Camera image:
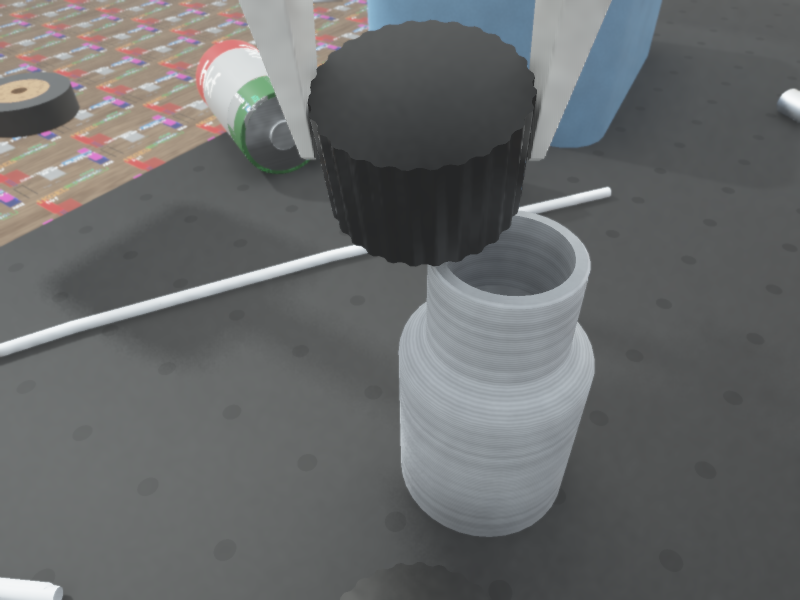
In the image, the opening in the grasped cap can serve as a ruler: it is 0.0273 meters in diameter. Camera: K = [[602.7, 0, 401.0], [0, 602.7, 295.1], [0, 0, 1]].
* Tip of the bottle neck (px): [508, 252]
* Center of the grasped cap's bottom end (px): [425, 189]
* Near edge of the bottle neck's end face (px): [509, 304]
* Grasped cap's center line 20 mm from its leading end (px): [420, 90]
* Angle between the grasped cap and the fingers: 15.5°
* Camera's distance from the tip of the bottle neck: 10.1 cm
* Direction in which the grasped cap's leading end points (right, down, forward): [0.06, 0.54, 0.84]
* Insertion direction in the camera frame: [0.01, 0.75, 0.67]
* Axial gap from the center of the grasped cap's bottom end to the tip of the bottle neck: 6.9 mm
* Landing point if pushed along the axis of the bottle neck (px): [424, 223]

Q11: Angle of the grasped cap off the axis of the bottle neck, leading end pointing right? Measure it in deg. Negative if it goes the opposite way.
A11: +1.1

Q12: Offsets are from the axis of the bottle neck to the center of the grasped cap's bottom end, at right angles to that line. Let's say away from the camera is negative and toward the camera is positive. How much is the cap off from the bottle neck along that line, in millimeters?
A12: -6.7 mm

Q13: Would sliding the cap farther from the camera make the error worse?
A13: Yes

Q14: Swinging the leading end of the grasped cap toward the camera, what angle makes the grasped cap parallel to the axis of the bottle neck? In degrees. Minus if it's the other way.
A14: +15.5

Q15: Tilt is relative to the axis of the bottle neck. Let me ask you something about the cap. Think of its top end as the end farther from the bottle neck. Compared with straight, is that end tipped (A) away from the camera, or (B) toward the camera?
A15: B

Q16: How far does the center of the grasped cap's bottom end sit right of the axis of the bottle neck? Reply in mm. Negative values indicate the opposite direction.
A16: -14.4

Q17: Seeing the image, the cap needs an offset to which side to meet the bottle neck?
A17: The right
